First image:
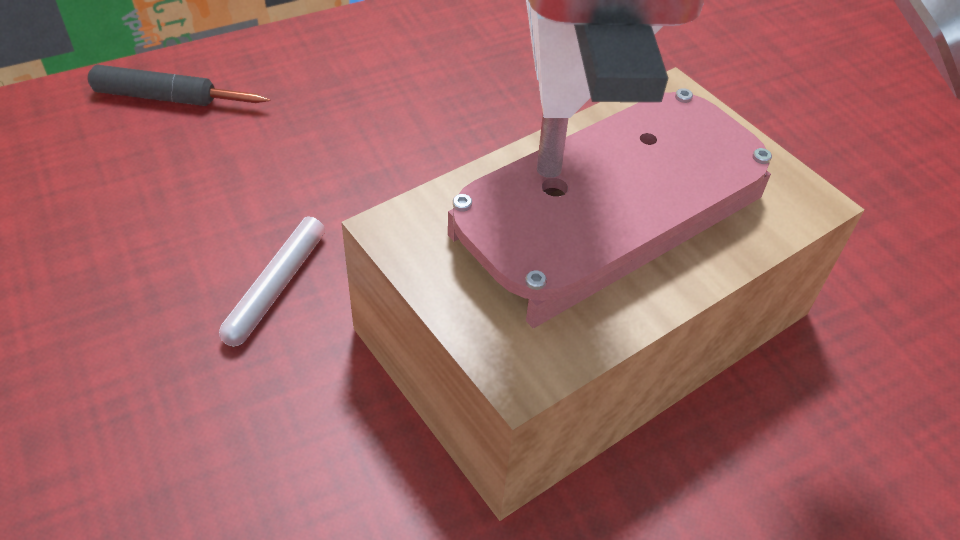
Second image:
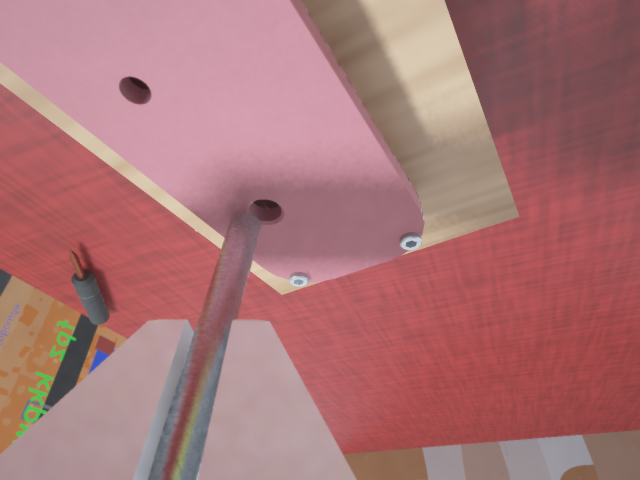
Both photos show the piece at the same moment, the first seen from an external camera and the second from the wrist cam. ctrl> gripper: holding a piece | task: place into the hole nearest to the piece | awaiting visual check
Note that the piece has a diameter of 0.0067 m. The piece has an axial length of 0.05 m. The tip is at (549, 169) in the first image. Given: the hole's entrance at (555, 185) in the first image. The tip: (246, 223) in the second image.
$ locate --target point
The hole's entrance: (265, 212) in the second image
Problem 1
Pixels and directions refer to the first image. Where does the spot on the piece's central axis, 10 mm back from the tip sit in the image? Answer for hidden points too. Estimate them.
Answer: (552, 139)
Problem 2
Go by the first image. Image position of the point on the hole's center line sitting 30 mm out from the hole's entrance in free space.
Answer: (568, 96)
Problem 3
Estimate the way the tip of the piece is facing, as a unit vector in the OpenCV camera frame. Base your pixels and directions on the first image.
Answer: [-0.04, 0.71, 0.70]
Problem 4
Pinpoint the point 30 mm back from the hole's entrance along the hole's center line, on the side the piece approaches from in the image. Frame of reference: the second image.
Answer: (249, 344)
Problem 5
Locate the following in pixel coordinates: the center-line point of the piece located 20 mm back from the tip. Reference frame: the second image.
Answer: (222, 304)
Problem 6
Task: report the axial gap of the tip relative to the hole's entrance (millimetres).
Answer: 1.8
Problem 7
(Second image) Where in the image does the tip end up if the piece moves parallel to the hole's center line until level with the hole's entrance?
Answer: (247, 216)
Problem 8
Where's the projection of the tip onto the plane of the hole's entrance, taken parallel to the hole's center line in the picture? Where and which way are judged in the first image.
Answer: (548, 174)
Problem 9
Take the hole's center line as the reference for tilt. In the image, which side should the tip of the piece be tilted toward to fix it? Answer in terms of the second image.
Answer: Left
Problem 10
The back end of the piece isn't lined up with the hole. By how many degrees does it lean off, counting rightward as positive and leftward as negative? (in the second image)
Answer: -6°
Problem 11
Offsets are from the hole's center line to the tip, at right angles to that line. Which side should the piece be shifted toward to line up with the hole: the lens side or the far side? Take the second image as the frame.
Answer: the lens side
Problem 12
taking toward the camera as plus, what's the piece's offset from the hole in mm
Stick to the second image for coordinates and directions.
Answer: -2.2 mm
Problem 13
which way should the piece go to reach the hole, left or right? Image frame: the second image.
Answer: right
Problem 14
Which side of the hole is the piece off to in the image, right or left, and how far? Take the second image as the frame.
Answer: Left, 3.7 mm
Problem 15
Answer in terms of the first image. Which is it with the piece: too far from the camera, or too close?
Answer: Too far from the camera, 3.7 mm.
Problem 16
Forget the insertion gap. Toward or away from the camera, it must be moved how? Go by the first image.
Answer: Toward the camera
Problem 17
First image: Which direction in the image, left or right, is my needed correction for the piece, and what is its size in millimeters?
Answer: Right, 2.2 mm
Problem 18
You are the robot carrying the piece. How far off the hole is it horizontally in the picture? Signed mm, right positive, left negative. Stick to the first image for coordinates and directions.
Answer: -2.2 mm
